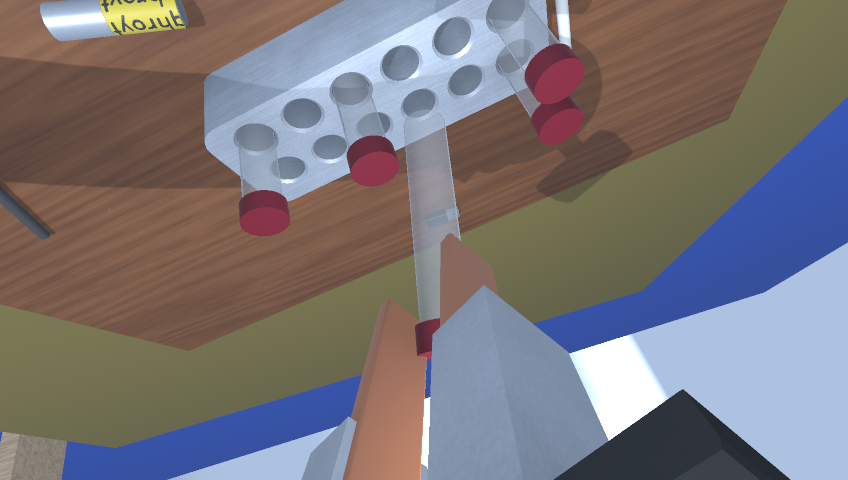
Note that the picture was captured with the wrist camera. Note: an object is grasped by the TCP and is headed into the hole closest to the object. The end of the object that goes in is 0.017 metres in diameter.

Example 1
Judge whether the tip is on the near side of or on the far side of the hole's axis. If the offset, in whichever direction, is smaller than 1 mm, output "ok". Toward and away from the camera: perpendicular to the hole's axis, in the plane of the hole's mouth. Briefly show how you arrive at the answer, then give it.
Tip at (424, 122), hole at (401, 65)
Gap along the axis ≈ 42.3 mm
Pushed straight in, it lands at (398, 61)
Its miss has a component of 5.5 px to the near side
Scale that way ≈ 1.87 px/mm
Offset = 5.5 / 1.87 = 2.9 mm
Final answer: Near side
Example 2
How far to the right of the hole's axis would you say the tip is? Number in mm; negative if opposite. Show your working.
Tip at (424, 122), hole at (401, 65)
Gap along the axis ≈ 42.3 mm
Pushed straight in, it lands at (398, 61)
Its miss has a component of 1.3 px left
Scale that way ≈ 2.17 px/mm
Offset = 1.3 / 2.17 = 0.6 mm
Final answer: -0.6
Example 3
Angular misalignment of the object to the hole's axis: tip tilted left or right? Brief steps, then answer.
Tip at (424, 122)
50 mm back along its center line: (435, 232)
If it were straight, that would be at (464, 218)
The difference has a component of 32.7 px left
At about 2.83 px/mm, that's 32.7 / 2.83 = 11.6 mm
Its rear end leans asin(11.6 / 50) = 13° that way, so its tip points right
Final answer: Right
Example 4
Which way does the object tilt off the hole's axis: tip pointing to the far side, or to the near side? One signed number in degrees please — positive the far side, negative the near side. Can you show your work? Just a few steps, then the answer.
If it were straight, the object would be seen about 45° from end-on
It's seen about 50° from end-on
Its rear end leans 50 - 45 = 5° to the far side, so its tip points to the near side
Final answer: -5
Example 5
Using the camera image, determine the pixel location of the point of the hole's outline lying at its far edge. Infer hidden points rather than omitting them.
(407, 80)
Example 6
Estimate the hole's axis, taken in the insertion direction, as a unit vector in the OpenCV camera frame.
[-0.28, -0.81, 0.51]
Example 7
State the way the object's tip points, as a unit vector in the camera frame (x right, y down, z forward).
[-0.09, -0.91, 0.40]
